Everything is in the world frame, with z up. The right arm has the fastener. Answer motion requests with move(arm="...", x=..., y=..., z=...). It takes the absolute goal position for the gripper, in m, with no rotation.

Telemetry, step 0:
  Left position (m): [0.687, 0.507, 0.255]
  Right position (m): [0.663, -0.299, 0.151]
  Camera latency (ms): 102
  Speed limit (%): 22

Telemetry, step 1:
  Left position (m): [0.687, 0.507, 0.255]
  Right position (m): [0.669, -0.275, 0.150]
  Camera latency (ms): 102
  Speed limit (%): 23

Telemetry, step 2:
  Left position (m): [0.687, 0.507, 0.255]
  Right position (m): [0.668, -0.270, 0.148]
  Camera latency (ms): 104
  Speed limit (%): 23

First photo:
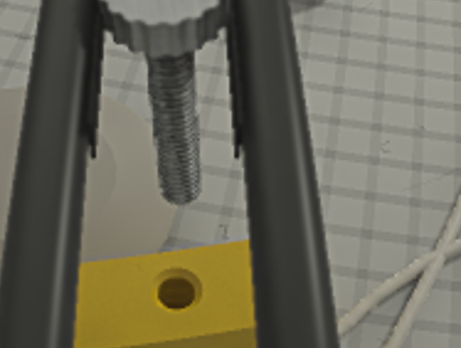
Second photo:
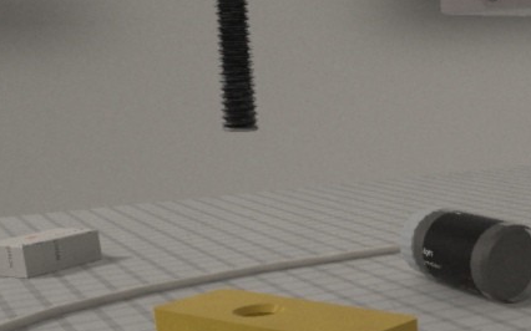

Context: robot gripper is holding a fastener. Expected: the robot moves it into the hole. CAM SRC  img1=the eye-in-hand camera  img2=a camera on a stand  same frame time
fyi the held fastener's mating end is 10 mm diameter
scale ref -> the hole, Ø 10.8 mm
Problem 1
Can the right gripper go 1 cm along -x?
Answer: move(arm="right", x=0.658, y=-0.270, z=0.148)

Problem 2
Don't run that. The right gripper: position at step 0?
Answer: [0.663, -0.299, 0.151]

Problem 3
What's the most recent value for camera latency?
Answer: 104 ms
